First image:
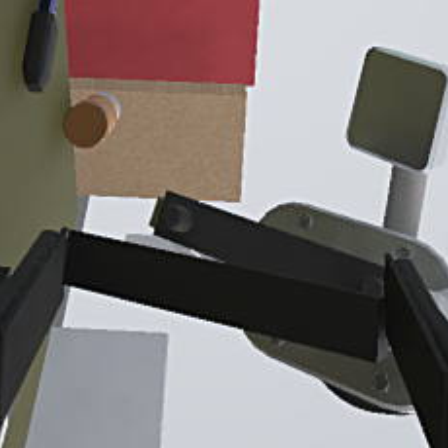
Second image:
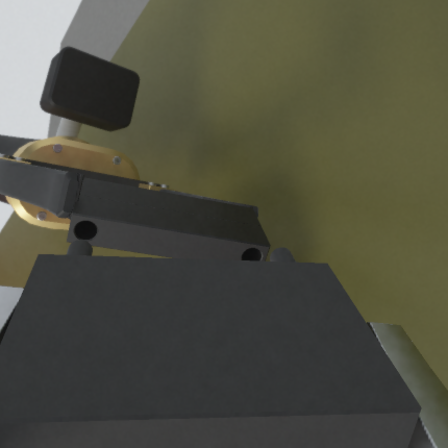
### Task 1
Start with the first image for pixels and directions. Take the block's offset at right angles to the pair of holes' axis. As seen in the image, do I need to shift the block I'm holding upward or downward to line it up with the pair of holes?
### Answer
downward

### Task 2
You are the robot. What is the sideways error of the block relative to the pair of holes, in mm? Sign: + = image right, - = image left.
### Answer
+1.7 mm

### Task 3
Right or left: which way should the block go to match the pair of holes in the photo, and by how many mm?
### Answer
Left, 1.7 mm

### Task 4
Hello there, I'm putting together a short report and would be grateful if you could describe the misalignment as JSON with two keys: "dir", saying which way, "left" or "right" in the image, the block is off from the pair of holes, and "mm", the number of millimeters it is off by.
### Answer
{"dir": "right", "mm": 1.7}
